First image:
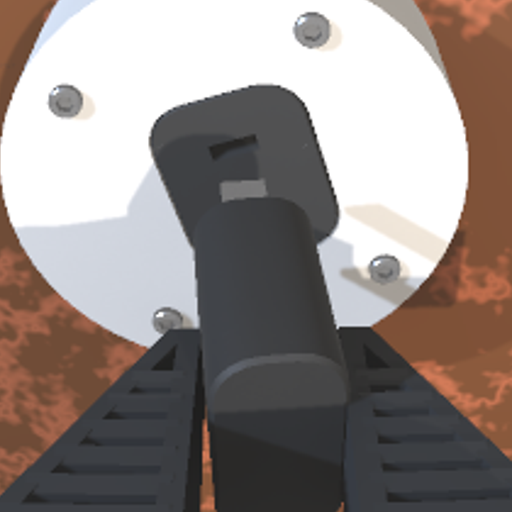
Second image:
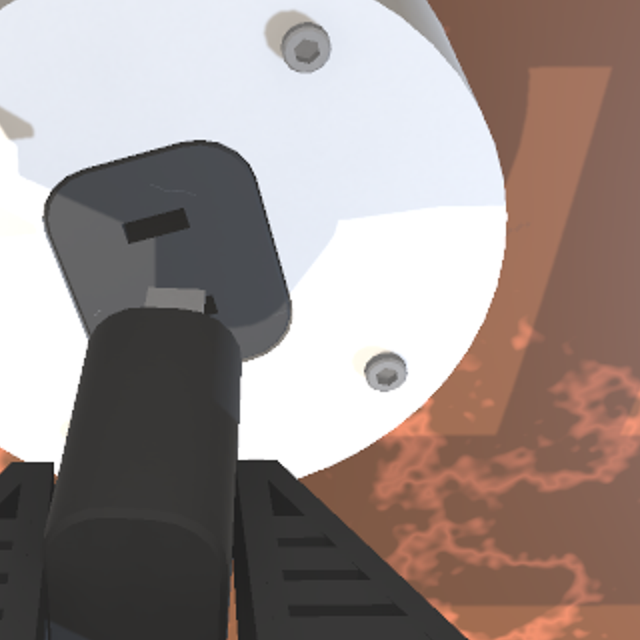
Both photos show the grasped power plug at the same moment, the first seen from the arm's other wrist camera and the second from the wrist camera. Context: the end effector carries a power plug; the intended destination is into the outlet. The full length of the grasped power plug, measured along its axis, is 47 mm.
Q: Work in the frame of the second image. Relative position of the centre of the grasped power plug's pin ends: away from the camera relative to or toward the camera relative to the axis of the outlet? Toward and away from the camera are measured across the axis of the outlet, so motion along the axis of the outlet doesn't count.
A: Away
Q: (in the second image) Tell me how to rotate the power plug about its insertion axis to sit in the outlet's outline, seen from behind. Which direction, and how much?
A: Counterclockwise, 16.4 degrees
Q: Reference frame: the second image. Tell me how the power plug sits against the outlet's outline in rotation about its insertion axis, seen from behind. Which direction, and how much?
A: Clockwise, 16.4 degrees
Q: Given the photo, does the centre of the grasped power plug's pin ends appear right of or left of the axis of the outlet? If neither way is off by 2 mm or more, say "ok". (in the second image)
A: ok
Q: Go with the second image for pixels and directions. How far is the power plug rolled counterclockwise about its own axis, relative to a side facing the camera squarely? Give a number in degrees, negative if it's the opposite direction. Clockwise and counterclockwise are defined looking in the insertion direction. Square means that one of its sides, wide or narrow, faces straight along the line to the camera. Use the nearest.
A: 6.1
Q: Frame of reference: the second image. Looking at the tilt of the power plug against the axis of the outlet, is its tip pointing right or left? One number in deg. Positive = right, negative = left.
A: 5.8
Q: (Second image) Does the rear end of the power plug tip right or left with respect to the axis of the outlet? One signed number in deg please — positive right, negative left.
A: -5.8
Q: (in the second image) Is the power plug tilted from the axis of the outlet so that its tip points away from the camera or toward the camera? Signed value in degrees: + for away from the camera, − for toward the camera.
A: 1.1
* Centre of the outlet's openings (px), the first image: (246, 180)
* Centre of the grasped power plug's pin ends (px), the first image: (243, 219)
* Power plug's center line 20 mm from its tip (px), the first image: (256, 305)
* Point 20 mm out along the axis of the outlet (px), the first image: (244, 255)
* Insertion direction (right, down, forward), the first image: [-0.01, -0.60, 0.80]
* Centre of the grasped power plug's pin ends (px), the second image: (176, 339)
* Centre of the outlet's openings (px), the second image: (170, 269)
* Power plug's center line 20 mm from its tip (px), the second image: (161, 450)
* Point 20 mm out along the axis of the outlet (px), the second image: (175, 368)
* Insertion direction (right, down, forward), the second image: [-0.01, -0.60, 0.80]
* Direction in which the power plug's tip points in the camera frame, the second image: [0.09, -0.59, 0.80]
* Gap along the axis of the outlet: 12.8 mm
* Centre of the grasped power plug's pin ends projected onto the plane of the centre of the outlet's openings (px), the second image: (173, 278)
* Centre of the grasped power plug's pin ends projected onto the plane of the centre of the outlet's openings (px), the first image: (244, 174)
